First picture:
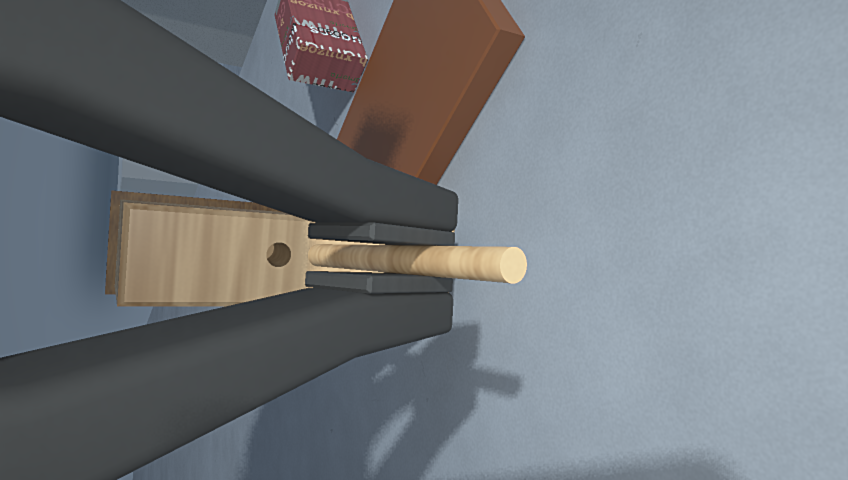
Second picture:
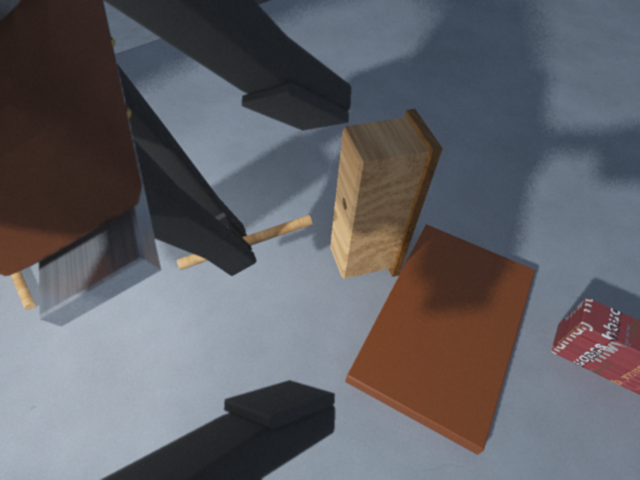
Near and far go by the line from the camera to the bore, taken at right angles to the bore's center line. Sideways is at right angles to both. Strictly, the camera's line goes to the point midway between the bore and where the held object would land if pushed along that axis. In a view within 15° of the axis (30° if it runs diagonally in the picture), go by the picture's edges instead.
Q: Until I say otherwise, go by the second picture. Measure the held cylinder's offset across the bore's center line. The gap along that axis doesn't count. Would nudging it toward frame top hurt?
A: No

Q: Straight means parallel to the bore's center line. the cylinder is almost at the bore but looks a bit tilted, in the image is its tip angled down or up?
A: its tip is angled up.

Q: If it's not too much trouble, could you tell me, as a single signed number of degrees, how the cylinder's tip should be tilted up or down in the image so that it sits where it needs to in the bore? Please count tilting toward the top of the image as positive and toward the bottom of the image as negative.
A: -8°

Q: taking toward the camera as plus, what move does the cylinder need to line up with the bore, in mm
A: +1.9 mm

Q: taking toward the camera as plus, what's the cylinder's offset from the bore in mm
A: -1.9 mm
